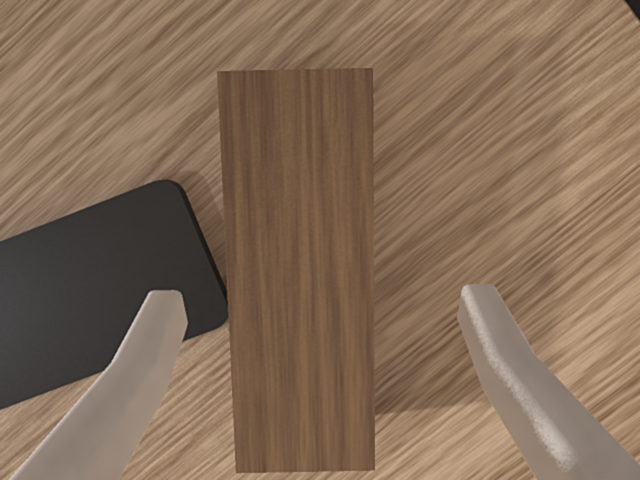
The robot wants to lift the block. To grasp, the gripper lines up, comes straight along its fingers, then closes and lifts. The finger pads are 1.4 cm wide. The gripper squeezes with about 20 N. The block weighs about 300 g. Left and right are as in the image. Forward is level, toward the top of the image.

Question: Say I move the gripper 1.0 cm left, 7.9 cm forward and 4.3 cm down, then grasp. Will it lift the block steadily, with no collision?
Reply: No.

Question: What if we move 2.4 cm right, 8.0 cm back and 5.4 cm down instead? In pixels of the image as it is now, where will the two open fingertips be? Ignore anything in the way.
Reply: (283, 462) and (473, 458)

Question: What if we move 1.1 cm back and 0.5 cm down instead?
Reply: (190, 341) and (453, 336)

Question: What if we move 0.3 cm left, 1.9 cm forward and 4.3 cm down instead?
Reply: (205, 226) and (419, 221)

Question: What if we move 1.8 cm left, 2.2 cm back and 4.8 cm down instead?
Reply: (173, 330) and (376, 326)
